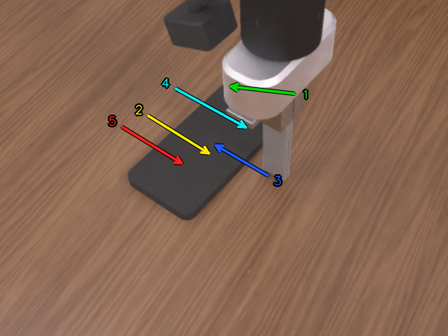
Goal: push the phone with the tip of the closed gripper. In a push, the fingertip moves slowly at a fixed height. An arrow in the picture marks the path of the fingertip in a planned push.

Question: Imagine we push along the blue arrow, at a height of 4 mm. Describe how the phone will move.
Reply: It slides along with almost no turn.
